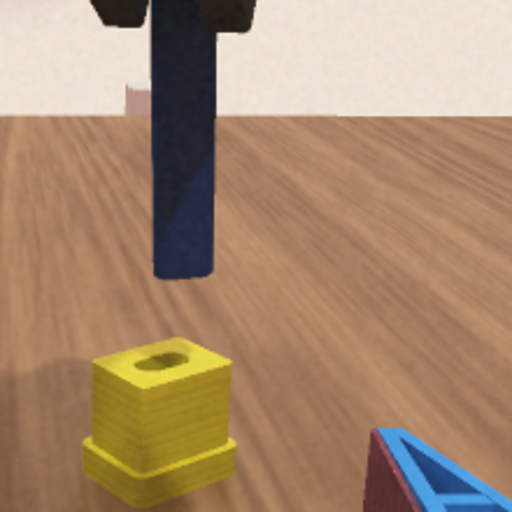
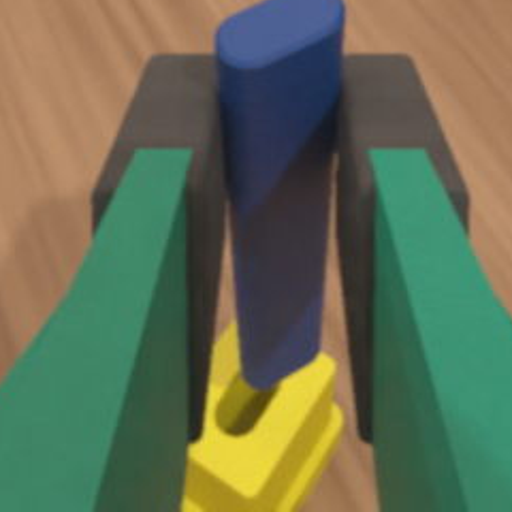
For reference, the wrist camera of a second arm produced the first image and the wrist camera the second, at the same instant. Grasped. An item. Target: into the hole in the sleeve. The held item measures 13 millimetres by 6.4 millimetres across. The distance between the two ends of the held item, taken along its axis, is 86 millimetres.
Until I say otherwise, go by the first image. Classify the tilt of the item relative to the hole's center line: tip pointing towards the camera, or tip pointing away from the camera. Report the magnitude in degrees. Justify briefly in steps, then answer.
If it were straight, the item would be seen about 72° from end-on
It's seen about 66° from end-on
Its tail end leans 72 - 66 = 6° towards the camera, so its tip points away from the camera
=> Away, 6 degrees

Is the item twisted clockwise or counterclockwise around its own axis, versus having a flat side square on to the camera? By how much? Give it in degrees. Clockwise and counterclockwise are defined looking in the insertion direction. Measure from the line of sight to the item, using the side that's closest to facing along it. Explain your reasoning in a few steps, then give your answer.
Across its tip, its midline runs from (156, 276) to (210, 271)
Square to the camera, that would run from (155, 274) to (211, 274)
So it's rolled about 13° counterclockwise
=> Counterclockwise, 13 degrees

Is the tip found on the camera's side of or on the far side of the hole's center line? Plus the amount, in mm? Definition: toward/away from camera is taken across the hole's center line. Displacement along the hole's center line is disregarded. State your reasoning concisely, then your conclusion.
The first image: tip at (183, 274), hole at (162, 361)
The second image: tip at (280, 357), hole at (247, 396)
Let g be the gap along the axis, d the offset away from the first image's camera, and s the offset to the right in the first image
s ≈ 3.9 mm
In the first image it looks 18.7 mm out along the axis: 0.92 g + 0.38 d = 18.7
In the second image it looks 5.0 mm out along the axis: 0.41 g + 0.89 d + 0.21 s = 5.0
Solving: g = 22.7 mm, d = -5.8 mm
=> Camera's side, 5.8 mm

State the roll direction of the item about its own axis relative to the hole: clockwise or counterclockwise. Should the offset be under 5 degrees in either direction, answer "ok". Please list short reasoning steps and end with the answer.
Across its tip, its midline runs from (156, 276) to (210, 271)
Matched to the hole, that would run from (161, 281) to (204, 267)
So it's rolled about 27° clockwise
=> Clockwise

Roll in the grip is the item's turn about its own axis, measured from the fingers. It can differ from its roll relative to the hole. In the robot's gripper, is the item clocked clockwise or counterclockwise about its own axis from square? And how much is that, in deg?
Counterclockwise, 30 degrees

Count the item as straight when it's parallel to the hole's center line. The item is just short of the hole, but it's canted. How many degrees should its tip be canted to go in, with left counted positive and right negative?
+2°

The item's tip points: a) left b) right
b
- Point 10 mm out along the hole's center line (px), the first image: (163, 319)
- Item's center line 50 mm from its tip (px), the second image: (280, 203)
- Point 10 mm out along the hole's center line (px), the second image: (246, 368)
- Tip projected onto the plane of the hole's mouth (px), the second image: (280, 422)
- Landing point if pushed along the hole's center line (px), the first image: (179, 371)

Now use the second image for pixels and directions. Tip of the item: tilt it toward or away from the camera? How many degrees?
Toward, 6°
